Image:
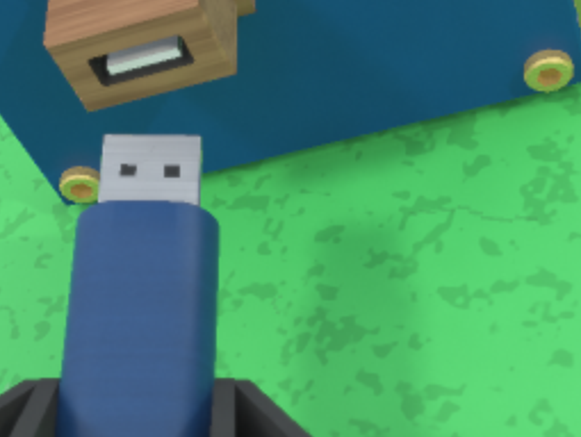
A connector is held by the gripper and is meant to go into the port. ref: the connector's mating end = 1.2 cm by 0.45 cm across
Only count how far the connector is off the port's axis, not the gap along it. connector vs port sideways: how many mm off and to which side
2.1 mm, right

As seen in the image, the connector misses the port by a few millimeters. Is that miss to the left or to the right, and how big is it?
To the right, 2.1 mm

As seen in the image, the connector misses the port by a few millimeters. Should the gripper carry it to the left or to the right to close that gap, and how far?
To the left, 2.1 mm

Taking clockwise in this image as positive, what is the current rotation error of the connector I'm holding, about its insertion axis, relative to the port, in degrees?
+20.1°

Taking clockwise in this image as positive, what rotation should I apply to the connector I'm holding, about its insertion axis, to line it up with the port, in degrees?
-20.1°

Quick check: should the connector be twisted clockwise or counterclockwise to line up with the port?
counterclockwise

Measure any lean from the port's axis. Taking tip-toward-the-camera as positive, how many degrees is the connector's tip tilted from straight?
3.2 degrees

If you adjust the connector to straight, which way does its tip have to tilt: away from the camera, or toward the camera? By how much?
Away from the camera, 3.2 degrees

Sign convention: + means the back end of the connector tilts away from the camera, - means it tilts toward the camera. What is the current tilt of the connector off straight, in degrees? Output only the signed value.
+3.2

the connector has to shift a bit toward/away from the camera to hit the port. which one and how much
toward, 4.4 mm
